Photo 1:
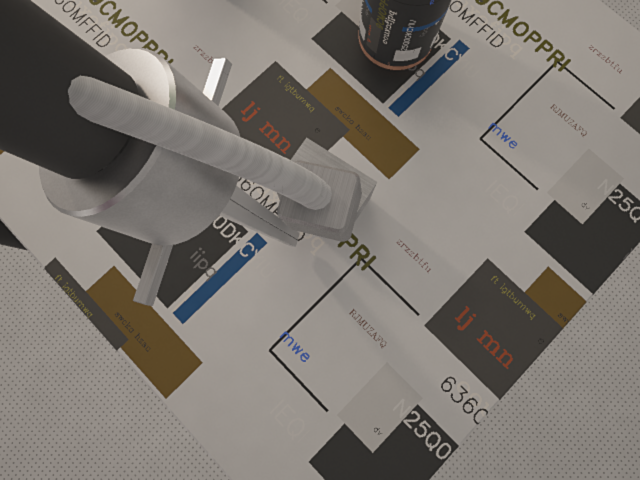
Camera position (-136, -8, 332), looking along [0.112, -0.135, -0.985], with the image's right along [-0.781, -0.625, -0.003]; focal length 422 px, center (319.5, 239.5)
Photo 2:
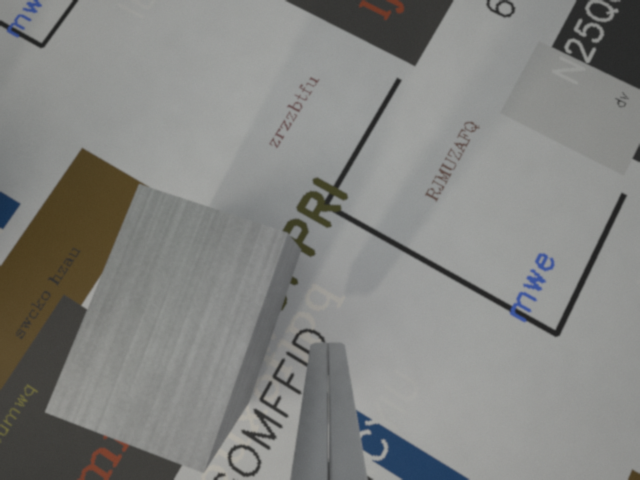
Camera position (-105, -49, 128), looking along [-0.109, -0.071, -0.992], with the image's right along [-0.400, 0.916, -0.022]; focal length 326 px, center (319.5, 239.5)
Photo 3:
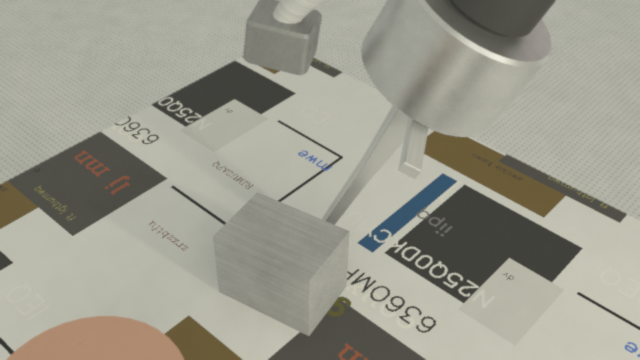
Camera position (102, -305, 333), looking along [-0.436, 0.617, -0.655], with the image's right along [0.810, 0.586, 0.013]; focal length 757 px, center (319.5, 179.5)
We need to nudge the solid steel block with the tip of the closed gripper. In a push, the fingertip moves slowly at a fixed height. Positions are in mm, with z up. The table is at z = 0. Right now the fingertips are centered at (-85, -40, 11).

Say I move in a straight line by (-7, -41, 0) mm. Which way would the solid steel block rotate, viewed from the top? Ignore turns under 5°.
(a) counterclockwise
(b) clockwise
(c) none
a

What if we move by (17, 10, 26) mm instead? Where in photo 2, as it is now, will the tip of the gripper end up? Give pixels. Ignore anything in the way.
(337, 446)
